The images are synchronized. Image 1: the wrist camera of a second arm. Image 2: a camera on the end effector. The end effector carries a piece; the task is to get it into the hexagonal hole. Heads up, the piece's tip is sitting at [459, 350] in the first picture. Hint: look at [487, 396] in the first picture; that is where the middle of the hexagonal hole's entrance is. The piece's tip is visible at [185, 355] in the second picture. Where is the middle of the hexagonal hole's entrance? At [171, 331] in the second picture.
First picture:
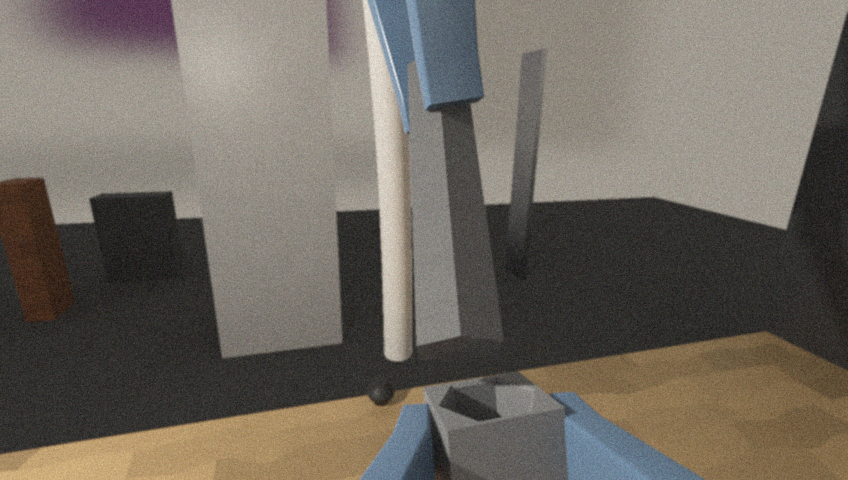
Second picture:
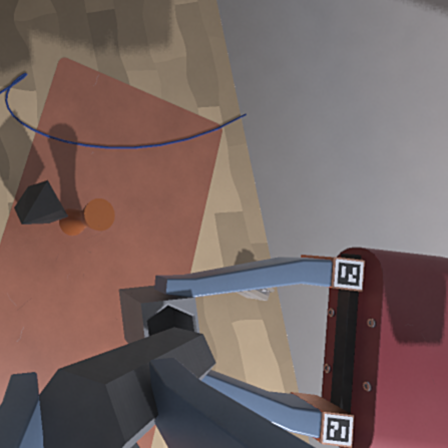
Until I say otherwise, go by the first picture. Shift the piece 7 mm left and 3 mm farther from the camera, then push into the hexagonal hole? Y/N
No. That move goes the wrong way. Tilt the piece's back end 33.5° closer to the camera, pivoting on its leading end. Roll it 16.5° clockwise, as seen from its back end. Shift the piece 7 mm right and 3 mm farther from the camera. Then slide it straight in.
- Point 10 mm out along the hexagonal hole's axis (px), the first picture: [485, 365]
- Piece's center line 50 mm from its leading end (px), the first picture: [447, 212]
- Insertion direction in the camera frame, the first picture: [0.08, 0.99, 0.05]
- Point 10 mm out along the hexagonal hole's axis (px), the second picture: [178, 336]
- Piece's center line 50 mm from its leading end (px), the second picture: [156, 373]
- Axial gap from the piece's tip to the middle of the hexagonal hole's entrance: 16 mm
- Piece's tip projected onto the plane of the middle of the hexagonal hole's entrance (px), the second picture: [175, 346]
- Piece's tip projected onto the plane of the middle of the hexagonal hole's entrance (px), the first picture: [463, 402]
